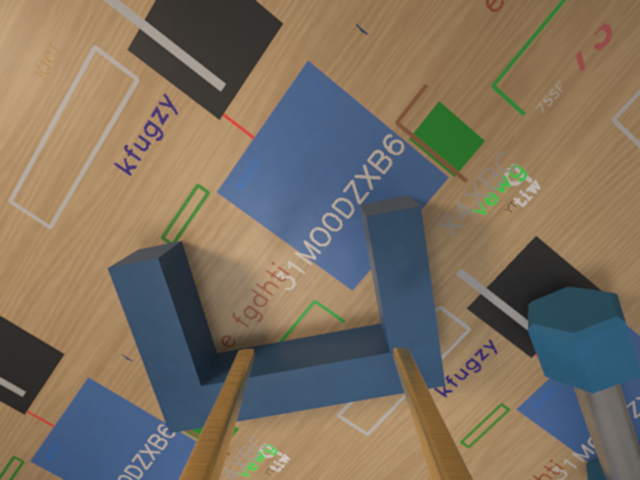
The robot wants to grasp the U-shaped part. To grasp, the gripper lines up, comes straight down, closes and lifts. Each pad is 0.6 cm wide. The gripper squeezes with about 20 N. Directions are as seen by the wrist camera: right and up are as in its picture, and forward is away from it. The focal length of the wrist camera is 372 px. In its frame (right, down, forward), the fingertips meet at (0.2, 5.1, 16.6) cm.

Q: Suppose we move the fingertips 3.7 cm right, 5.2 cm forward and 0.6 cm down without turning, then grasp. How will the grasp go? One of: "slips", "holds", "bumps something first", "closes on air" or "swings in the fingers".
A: holds

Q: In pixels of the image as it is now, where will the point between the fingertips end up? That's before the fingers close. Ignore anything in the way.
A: (386, 337)

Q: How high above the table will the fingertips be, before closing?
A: 2.7 cm
